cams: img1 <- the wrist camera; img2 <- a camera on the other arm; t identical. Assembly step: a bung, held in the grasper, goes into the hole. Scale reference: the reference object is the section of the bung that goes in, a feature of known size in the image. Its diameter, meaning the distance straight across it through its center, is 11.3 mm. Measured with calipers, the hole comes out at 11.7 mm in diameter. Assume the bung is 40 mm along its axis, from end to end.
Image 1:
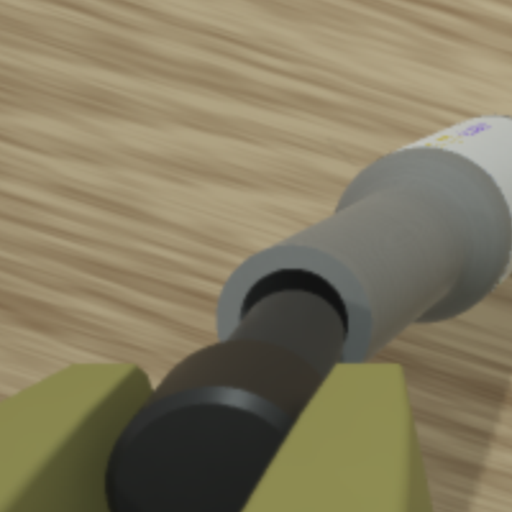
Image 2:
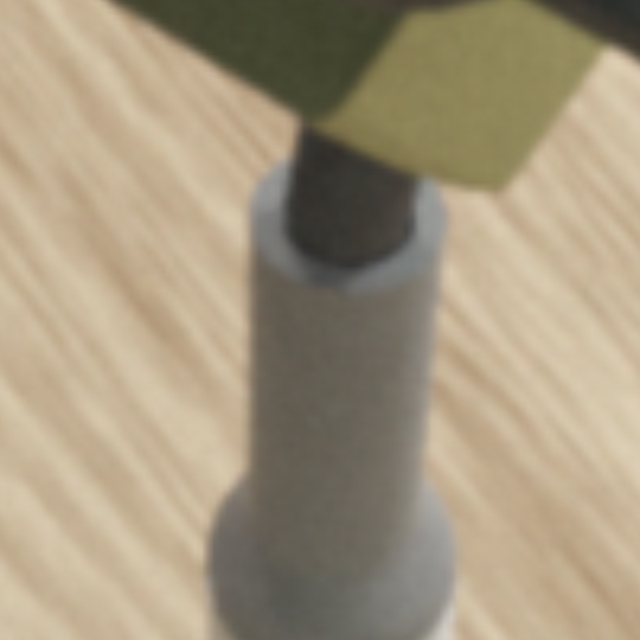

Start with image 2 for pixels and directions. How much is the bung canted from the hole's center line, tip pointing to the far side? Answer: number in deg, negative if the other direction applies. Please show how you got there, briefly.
Tip at [345, 208]
10 mm back along its center line: [364, 140]
If it were straight, that would be at [349, 124]
The difference has a component of 13.8 px to the near side
At about 9.07 px/mm, that's 13.8 / 9.07 = 1.5 mm
Its back end leans asin(1.5 / 10) = 9° that way, so its tip points to the far side
Answer: +9
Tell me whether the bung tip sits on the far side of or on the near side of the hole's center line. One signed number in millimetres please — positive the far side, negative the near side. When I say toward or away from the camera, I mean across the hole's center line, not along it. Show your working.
Image 2: tip at [345, 208], hole at [347, 215]
Image 1: tip at [292, 338], hole at [294, 321]
Let g be the gap along the axis, d the offset away from image 2's camera, and s the offset to the right in image 2
s ≈ -0.2 mm
In image 2 it looks 0.6 mm out along the axis: 0.67 g + 0.74 d = 0.6
In image 1 it looks 1.4 mm across the axis (down is positive): -1.0 d - 0.06 s = 1.4
Solving: g = 2.4 mm, d = -1.4 mm
Answer: -1.4
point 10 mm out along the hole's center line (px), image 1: [257, 346]
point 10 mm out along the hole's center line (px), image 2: [351, 132]
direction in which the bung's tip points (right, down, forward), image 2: [-0.17, 0.49, 0.85]
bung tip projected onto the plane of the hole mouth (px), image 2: [345, 227]
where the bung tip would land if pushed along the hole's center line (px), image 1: [300, 332]
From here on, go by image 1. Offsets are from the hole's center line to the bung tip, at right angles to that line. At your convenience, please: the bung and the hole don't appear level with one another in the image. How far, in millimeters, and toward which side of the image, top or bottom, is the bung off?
Toward the bottom, 1.2 mm
